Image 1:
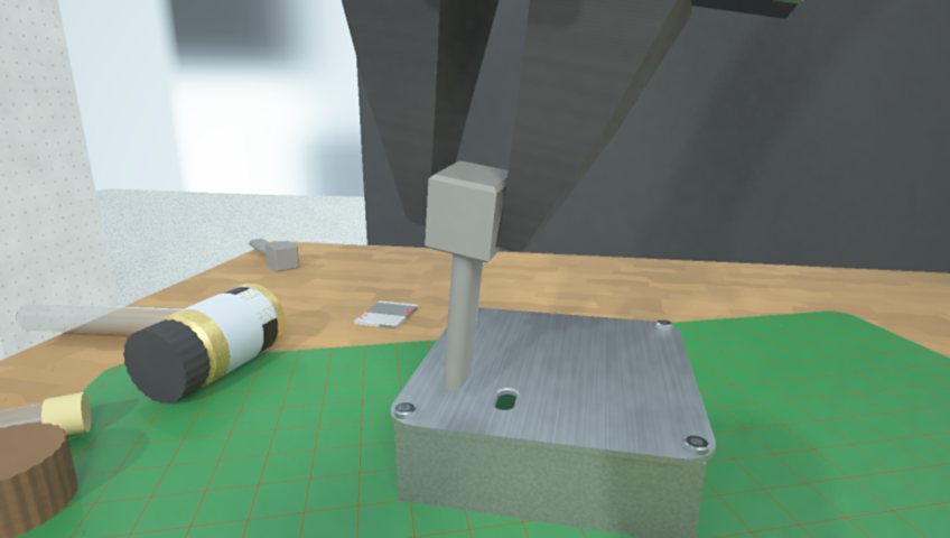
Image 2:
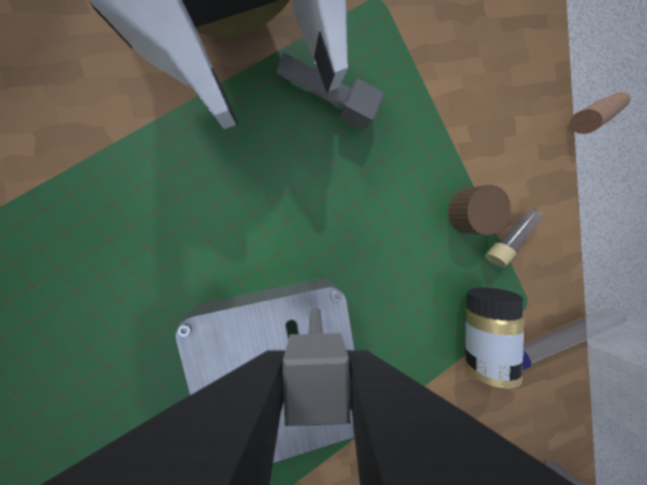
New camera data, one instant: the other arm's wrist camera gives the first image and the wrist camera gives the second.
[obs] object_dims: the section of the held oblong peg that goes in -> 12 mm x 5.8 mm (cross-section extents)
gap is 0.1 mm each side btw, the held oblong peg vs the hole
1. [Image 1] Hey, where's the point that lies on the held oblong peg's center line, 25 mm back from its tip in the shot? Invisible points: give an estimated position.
(464, 302)
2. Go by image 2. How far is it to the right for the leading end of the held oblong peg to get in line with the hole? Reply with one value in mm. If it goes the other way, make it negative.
-13.3
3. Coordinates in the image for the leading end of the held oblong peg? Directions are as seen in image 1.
(457, 377)
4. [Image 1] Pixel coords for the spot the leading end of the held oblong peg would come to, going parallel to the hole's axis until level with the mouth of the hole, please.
(457, 407)
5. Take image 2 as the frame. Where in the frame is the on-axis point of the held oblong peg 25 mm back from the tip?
(315, 338)
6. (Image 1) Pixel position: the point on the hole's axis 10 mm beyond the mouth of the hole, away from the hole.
(506, 368)
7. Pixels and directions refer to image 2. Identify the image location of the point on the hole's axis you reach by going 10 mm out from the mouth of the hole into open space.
(293, 340)
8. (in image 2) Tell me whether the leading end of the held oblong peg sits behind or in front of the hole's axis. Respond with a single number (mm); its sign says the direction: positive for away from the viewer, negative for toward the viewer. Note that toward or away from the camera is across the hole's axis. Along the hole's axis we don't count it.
-7.6
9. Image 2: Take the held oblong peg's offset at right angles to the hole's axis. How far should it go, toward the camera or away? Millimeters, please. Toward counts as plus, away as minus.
-7.6 mm
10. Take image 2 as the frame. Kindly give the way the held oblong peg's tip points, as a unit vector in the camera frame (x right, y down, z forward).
[-0.01, 0.03, 1.00]
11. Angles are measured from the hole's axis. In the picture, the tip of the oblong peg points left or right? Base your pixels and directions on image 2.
right
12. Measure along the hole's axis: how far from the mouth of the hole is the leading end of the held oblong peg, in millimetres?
9.6 mm
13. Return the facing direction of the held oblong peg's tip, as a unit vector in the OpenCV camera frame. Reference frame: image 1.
[-0.09, 0.89, 0.44]
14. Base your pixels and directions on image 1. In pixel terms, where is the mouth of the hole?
(506, 398)
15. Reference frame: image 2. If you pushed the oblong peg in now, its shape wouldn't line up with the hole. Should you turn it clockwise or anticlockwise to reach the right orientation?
Turn it anticlockwise.
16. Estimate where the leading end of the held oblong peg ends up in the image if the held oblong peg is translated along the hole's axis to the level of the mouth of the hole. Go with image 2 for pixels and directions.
(313, 311)
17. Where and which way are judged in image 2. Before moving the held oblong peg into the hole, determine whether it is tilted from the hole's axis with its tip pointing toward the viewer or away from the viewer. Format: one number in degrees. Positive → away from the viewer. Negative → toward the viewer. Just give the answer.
+8
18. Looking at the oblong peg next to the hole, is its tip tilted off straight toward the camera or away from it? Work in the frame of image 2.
Its tip is tilted off away from the camera.
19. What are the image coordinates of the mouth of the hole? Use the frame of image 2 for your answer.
(292, 330)
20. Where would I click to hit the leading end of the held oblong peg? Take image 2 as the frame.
(315, 319)
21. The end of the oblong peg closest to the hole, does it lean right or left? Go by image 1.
It leans left.
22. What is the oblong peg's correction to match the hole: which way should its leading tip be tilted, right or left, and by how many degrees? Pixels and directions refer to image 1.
Right, 5 degrees
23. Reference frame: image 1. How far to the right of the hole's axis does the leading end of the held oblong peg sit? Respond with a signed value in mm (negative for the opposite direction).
-14.4
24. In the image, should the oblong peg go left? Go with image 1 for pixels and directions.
No
